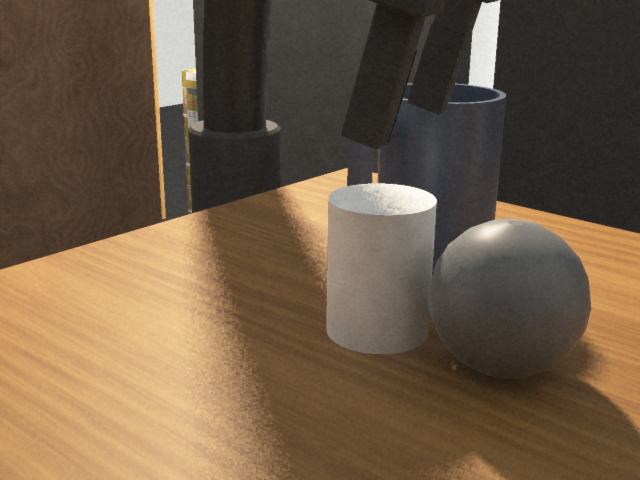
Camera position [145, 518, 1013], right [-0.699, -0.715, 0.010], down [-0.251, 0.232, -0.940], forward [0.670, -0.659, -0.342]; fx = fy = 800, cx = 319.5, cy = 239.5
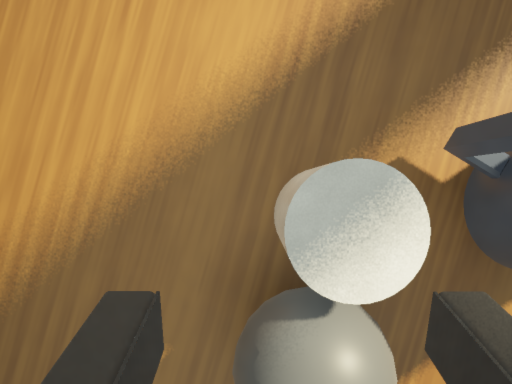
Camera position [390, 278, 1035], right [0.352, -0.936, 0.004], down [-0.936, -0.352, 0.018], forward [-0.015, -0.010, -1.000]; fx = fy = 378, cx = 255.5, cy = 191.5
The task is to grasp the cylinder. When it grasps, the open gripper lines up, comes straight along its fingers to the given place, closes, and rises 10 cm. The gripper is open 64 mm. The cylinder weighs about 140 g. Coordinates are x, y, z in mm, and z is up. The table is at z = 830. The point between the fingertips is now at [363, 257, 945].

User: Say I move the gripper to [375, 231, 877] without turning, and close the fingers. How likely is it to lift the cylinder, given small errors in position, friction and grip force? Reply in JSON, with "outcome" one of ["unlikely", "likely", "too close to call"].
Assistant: {"outcome": "likely"}
